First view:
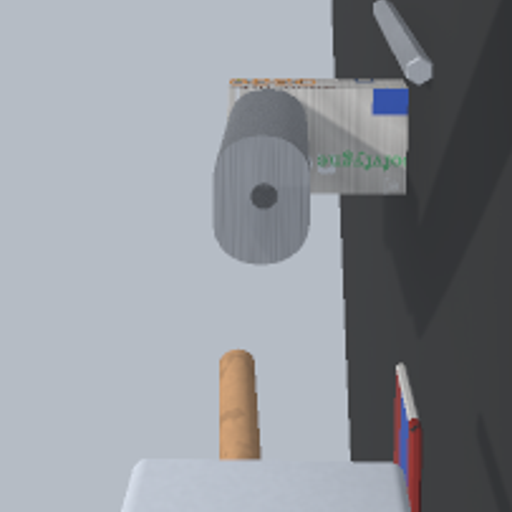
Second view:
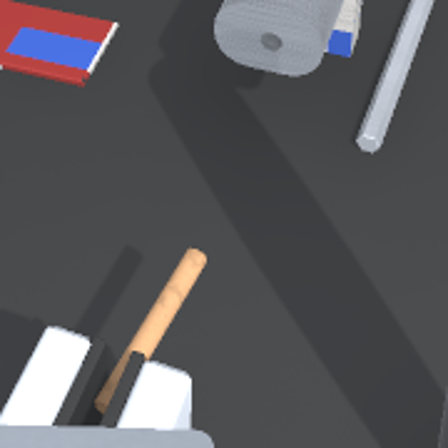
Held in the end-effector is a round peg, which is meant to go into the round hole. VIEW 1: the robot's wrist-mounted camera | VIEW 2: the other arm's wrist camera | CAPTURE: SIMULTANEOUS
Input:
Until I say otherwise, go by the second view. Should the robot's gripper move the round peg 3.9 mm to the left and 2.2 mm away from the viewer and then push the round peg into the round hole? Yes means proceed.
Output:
No. Swing the round peg's rear end 7° to the right and 8° toward the viewer, pivoting on its leading end. Then make that move, and slide it straight in.
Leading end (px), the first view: (236, 364)
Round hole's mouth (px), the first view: (264, 196)
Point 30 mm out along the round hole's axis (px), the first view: (258, 260)
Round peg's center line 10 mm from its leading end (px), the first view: (239, 426)
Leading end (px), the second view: (197, 255)
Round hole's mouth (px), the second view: (270, 42)
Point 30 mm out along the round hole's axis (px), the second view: (234, 124)
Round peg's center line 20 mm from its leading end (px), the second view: (147, 337)
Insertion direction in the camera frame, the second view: [0.39, -0.56, 0.73]
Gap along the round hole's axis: 68.5 mm
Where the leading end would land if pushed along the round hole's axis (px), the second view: (288, 42)
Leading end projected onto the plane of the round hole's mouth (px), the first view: (259, 176)
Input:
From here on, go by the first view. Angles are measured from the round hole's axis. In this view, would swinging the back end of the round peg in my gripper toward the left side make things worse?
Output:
No
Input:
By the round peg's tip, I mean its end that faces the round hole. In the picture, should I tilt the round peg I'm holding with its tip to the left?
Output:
No
